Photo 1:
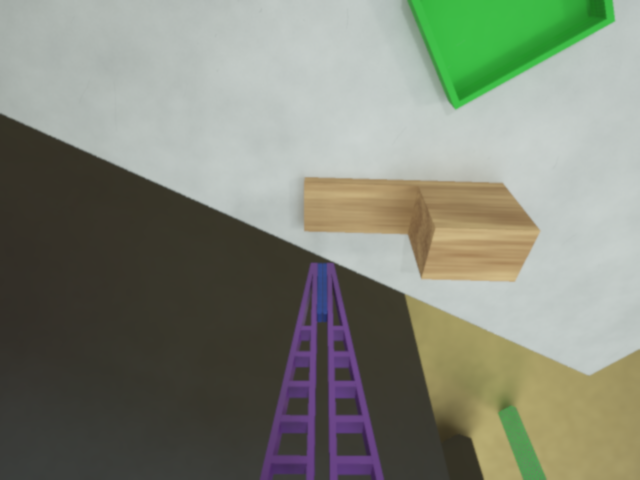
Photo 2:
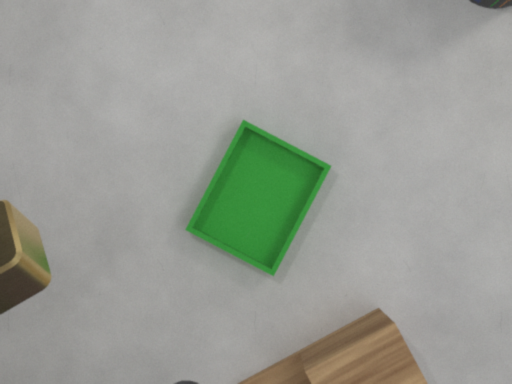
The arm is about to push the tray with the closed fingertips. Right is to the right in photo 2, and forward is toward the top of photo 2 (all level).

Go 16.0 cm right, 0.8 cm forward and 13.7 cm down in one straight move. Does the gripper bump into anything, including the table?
Yes.
